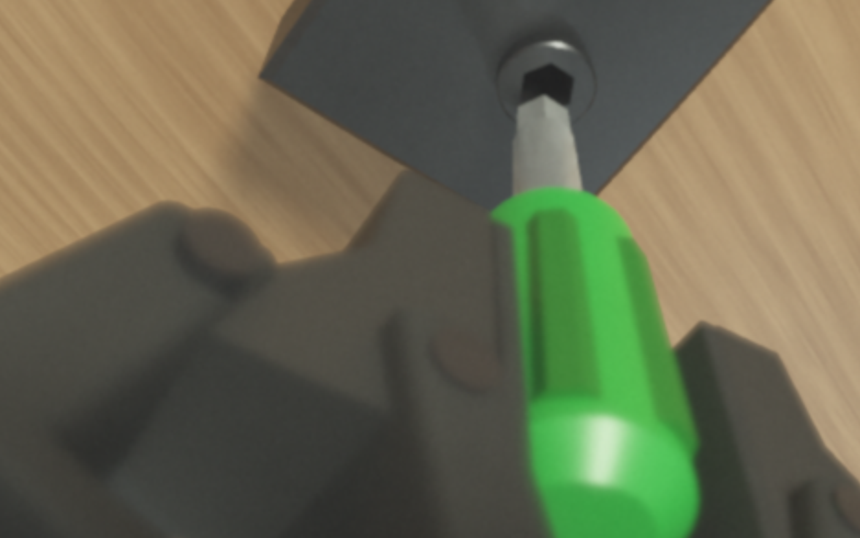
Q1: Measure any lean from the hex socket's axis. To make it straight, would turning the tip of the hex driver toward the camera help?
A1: Yes
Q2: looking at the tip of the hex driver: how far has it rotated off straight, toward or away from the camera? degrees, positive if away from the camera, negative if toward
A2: +11°
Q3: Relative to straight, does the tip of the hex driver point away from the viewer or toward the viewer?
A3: away
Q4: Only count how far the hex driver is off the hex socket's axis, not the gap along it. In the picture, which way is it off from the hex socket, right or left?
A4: left
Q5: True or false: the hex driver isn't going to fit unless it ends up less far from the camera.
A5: True
